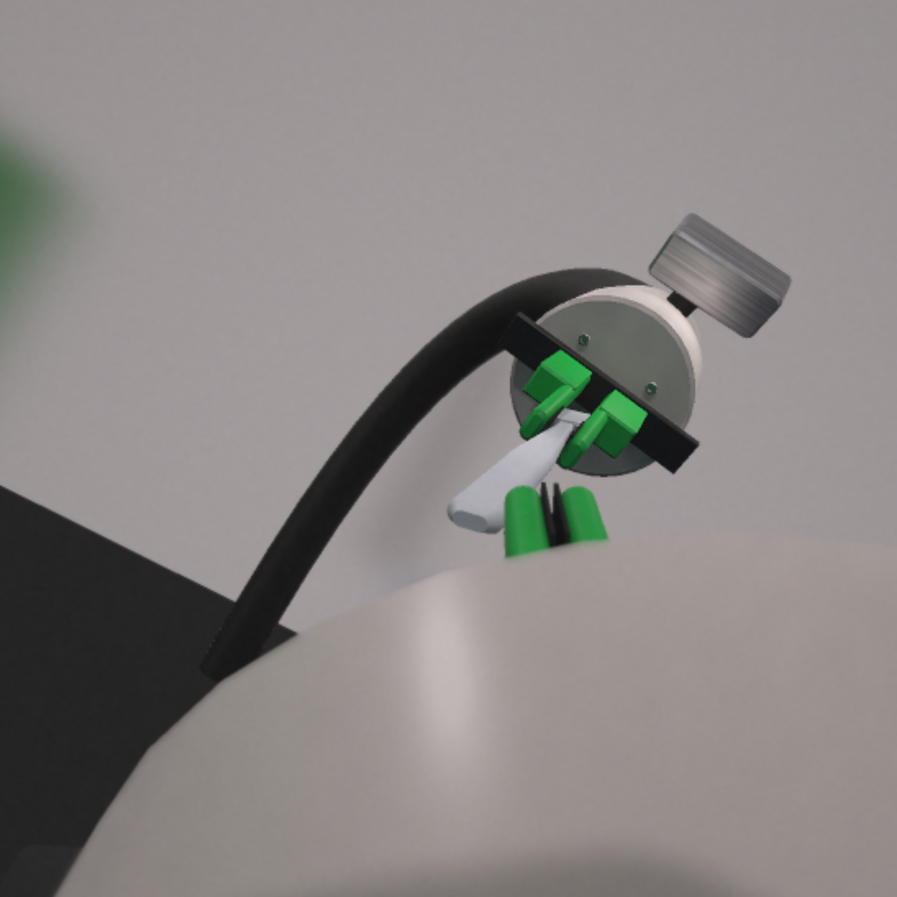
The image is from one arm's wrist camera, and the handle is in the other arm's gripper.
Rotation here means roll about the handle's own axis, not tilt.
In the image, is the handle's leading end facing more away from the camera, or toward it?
Toward

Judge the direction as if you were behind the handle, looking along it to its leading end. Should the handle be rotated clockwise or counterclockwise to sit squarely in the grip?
Counterclockwise

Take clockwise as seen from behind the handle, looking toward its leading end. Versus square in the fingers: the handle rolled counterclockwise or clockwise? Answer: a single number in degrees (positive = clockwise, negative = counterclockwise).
+23.2

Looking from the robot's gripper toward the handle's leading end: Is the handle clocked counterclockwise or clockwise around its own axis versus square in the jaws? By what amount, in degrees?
Clockwise, 23.2°

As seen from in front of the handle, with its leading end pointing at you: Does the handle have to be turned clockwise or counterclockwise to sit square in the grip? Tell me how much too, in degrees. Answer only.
Clockwise, 23.2°
